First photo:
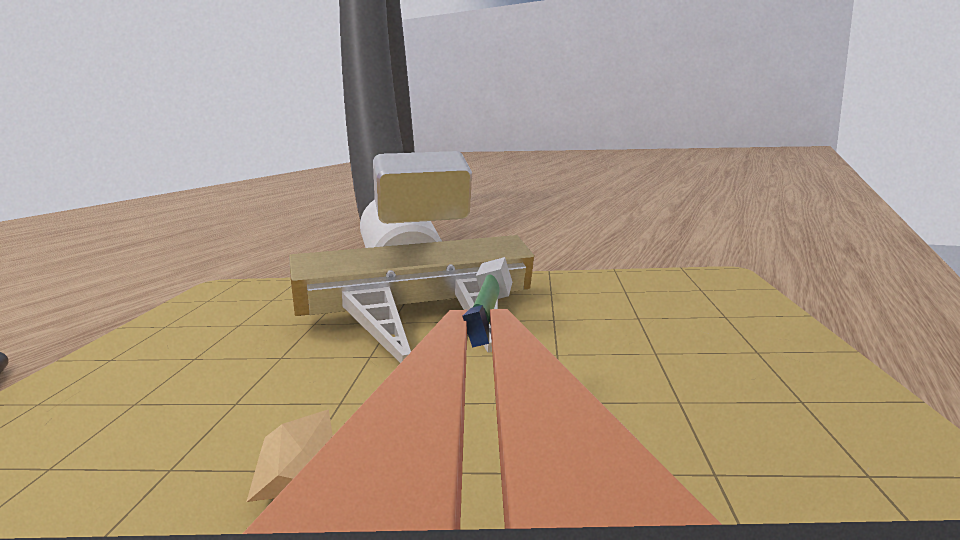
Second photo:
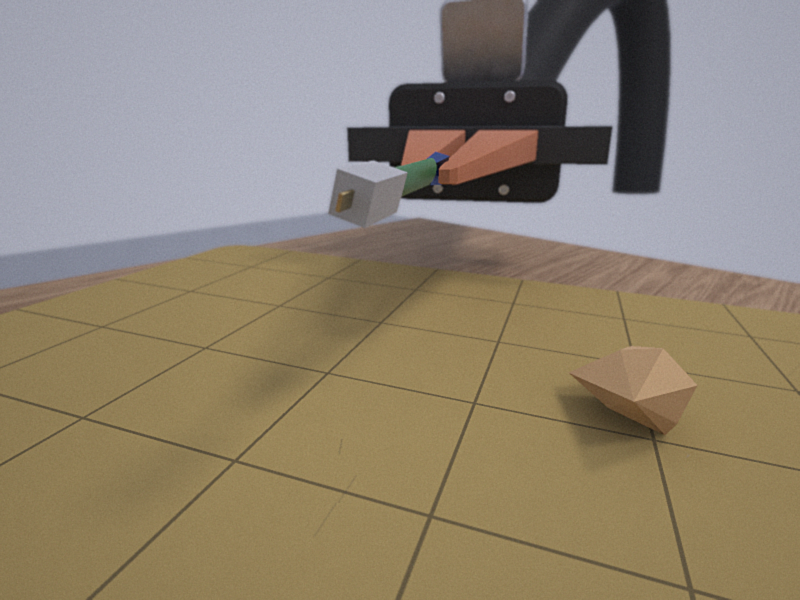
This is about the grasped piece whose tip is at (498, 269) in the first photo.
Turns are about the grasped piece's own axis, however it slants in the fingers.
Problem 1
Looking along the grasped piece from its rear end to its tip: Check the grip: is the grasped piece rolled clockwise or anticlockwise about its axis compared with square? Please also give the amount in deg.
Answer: 16 degrees anticlockwise
